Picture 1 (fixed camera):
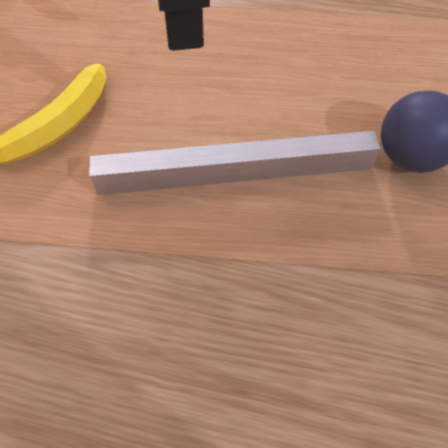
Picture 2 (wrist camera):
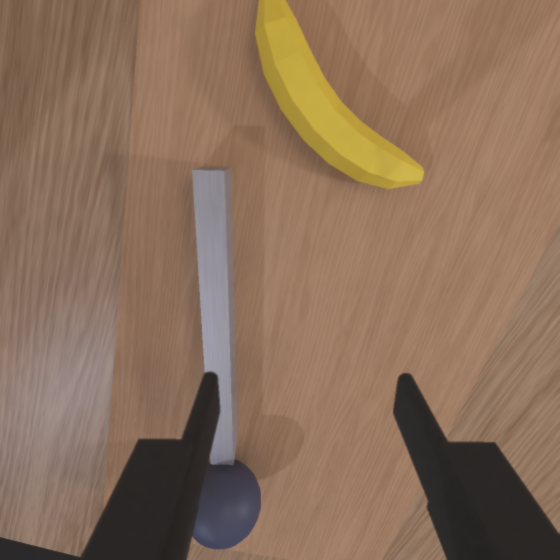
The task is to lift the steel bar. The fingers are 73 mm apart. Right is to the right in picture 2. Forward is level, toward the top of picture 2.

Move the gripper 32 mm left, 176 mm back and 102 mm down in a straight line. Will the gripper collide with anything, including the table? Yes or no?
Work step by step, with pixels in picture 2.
Path of the gripper's tip: [306, 393] to [257, 480]
Height above the table: 121 mm to 19 mm
After 167 mm, a finger hits the ball at [213, 482].
Answer: Yes
